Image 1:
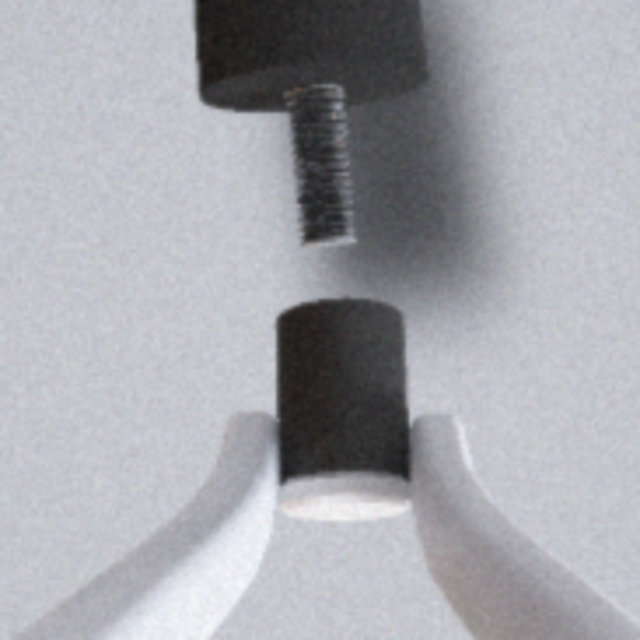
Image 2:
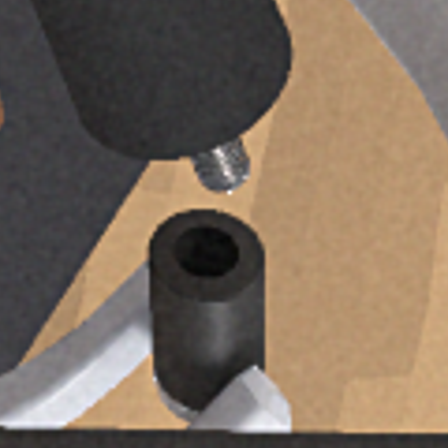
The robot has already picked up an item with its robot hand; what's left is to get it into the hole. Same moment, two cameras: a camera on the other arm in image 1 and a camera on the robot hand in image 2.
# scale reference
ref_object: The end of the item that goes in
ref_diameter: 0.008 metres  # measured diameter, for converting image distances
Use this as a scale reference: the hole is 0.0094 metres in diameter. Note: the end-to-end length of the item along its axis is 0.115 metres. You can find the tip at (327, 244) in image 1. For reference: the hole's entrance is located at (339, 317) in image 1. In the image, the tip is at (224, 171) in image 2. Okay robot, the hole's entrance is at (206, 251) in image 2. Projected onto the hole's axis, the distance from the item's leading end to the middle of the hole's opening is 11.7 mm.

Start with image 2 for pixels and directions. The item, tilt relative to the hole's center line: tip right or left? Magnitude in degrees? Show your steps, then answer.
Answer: Tip at (224, 171)
20 mm back along its center line: (182, 70)
If it were straight, that would be at (223, 56)
The difference has a component of 41.1 px left
At about 7.39 px/mm, that's 41.1 / 7.39 = 5.6 mm
Its tail end leans asin(5.6 / 20) = 16° that way, so its tip points right
Answer: right, 16°

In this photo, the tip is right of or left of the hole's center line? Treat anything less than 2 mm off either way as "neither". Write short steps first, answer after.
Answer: Tip at (224, 171), hole at (206, 251)
Gap along the axis ≈ 11.7 mm
Pushed straight in, it lands at (225, 234)
Its miss has a component of 19.9 px right
Scale that way ≈ 7.01 px/mm
Offset = 19.9 / 7.01 = 2.8 mm
Answer: right

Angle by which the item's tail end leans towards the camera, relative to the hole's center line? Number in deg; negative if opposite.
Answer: 6

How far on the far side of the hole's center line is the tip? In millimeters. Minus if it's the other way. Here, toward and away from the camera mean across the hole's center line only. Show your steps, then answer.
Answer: Image 2: tip at (224, 171), hole at (206, 251)
Image 1: tip at (327, 244), hole at (339, 317)
Let g be the gap along the axis, d the offset away from image 2's camera, and s the offset to the right in image 2
s ≈ 2.8 mm
In image 2 it looks 10.4 mm out along the axis: 0.69 g + 0.72 d - 0.01 s = 10.4
In image 1 it looks 9.9 mm out along the axis: 0.95 g - 0.16 d - 0.26 s = 9.9
Solving: g = 11.7 mm, d = 3.2 mm
Answer: 3.2
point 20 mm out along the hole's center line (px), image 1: (335, 173)
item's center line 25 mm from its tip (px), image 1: (311, 55)
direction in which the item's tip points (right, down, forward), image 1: [0.09, 0.99, 0.08]
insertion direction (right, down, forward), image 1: [0.03, 0.98, -0.21]
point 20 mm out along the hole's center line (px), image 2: (203, 140)
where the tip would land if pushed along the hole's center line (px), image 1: (330, 327)
